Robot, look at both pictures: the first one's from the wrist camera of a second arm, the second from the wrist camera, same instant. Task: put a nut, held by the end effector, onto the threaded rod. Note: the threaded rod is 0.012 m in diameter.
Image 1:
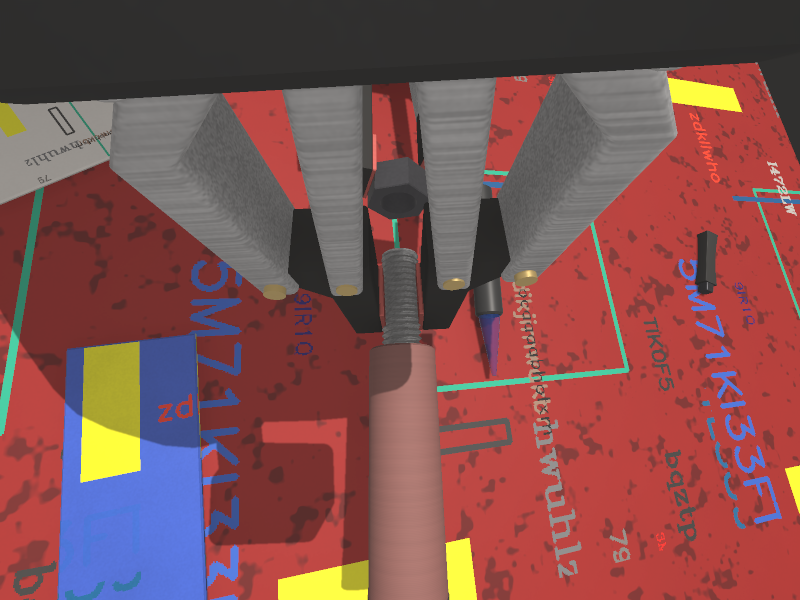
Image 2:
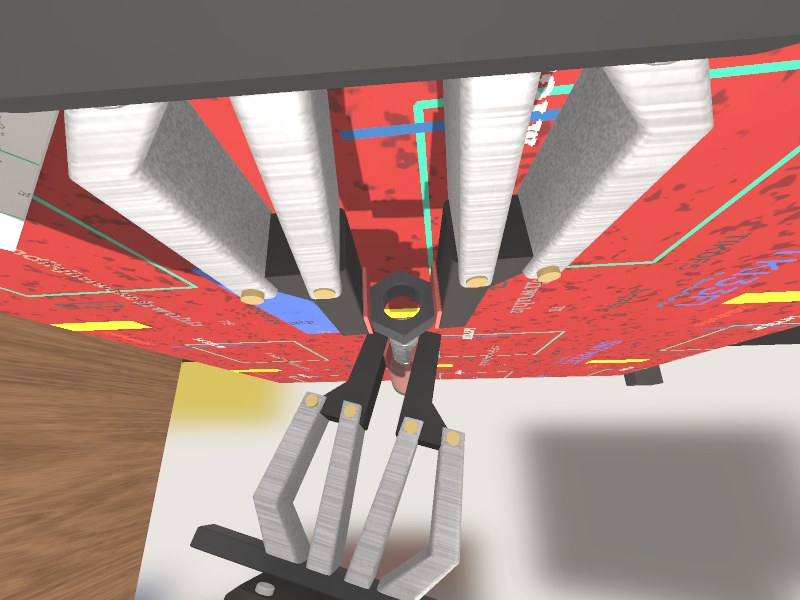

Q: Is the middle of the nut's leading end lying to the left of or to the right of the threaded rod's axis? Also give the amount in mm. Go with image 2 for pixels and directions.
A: 0.0 mm
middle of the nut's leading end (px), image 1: (398,203)
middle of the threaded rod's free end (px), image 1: (399,255)
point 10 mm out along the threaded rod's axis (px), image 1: (398,228)
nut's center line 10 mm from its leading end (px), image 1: (397,178)
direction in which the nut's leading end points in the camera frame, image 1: [0.02, 0.95, -0.32]
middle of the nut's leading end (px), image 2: (402,313)
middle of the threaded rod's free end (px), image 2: (403,331)
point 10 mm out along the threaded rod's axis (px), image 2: (402,322)
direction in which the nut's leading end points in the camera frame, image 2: [0.03, 0.40, 0.92]
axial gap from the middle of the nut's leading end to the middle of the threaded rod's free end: 19.6 mm
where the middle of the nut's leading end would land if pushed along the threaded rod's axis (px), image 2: (403,331)
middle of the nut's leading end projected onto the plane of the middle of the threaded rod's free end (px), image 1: (399,255)
